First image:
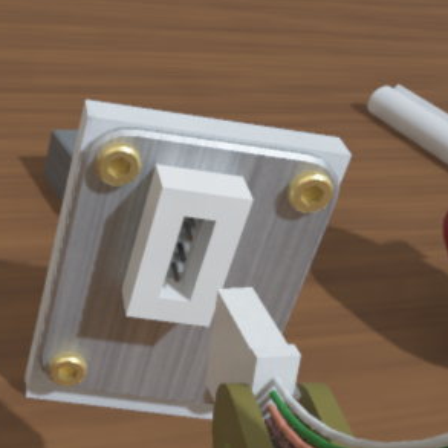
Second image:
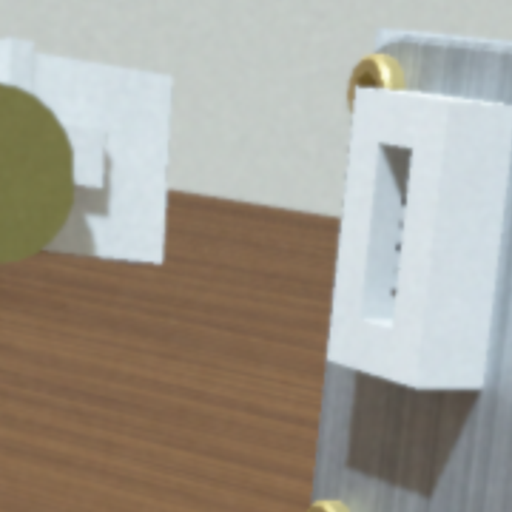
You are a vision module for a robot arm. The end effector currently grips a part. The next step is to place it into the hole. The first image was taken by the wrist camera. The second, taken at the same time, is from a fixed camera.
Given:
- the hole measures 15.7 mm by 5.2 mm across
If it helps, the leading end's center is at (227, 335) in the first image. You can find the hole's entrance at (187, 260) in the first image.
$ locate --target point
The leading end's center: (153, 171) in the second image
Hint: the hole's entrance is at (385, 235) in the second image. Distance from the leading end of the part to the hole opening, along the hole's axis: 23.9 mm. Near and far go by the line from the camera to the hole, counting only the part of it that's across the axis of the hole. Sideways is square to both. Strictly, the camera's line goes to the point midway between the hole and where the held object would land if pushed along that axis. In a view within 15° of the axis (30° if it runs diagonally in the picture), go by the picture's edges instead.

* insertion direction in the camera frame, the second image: [0.84, -0.04, 0.55]
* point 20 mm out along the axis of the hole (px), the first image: (210, 340)
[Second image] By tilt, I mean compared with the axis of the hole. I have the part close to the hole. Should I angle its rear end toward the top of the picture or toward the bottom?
Bottom
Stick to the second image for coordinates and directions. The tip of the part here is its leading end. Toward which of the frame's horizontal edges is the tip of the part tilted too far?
Toward the bottom edge
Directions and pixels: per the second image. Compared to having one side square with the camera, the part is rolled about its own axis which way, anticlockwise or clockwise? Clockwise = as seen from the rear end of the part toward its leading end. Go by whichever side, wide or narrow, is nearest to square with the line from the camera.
anticlockwise
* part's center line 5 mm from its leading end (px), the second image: (102, 164)
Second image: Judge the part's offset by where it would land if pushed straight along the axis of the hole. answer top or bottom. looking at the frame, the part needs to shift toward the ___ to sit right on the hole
bottom
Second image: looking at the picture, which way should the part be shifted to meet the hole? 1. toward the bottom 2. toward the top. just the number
1
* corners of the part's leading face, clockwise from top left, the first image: (216, 288), (251, 286), (237, 379), (205, 381)
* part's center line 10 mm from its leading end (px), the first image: (252, 383)
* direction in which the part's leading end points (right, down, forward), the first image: [-0.10, -0.48, 0.87]
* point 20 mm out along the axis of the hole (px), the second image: (188, 225)
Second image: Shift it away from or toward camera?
Away
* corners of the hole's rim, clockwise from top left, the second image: (378, 142), (412, 148), (392, 328), (359, 319)
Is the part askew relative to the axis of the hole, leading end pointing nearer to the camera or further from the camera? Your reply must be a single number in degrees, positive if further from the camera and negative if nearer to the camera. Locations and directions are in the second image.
+6
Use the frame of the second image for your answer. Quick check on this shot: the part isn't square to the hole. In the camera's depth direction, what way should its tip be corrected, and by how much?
Toward the camera, 6°
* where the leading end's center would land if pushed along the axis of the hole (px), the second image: (392, 186)
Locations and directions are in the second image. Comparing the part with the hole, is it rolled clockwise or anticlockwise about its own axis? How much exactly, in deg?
9 degrees anticlockwise
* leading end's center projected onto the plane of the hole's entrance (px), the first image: (195, 238)
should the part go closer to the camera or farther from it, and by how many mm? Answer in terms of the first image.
farther from the camera, 4 mm
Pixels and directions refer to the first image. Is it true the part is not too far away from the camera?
Yes
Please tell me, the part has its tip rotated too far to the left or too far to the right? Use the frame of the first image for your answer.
Too far to the left.
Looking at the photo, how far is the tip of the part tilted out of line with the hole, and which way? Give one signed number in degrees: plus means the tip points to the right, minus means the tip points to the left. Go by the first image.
-6°
